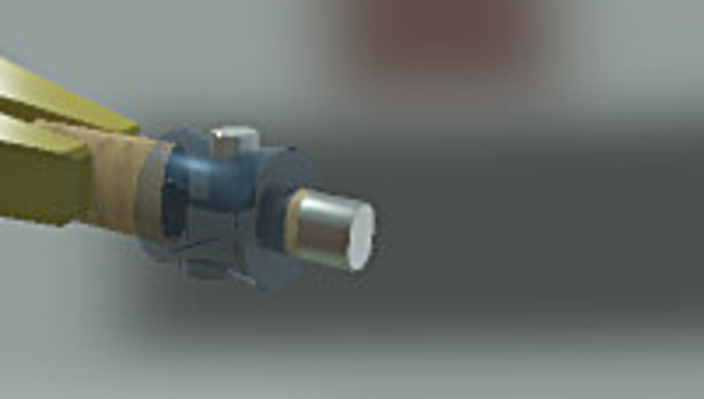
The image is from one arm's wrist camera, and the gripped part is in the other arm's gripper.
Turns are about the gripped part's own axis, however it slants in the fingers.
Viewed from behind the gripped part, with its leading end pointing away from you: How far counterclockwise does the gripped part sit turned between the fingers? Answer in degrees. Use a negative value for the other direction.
7

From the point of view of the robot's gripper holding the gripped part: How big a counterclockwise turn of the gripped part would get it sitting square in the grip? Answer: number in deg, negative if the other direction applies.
-7
